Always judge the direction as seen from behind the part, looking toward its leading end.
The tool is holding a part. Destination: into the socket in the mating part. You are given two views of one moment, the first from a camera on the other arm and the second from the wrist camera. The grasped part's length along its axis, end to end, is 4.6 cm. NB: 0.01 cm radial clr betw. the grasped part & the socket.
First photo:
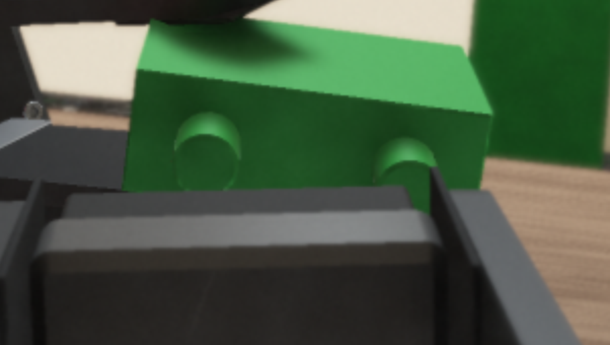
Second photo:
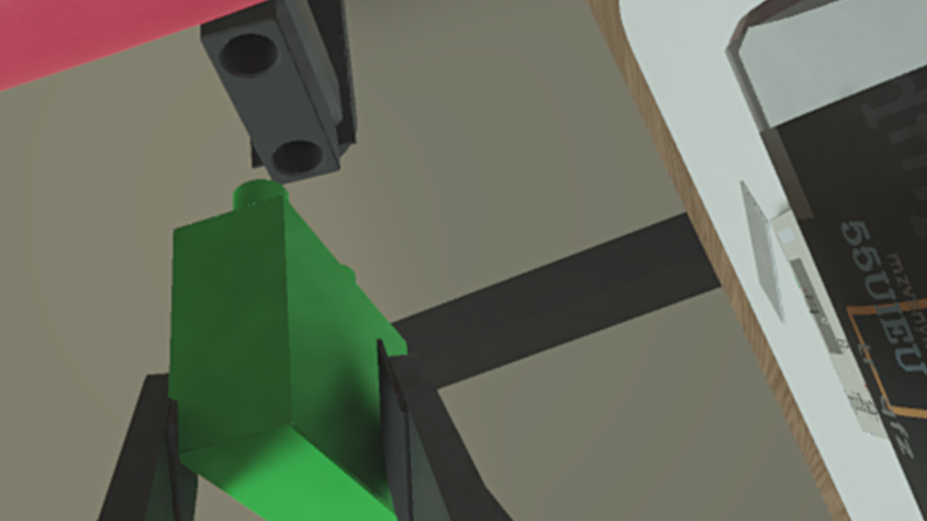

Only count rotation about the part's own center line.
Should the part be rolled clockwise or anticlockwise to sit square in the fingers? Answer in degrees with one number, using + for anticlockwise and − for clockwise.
-24
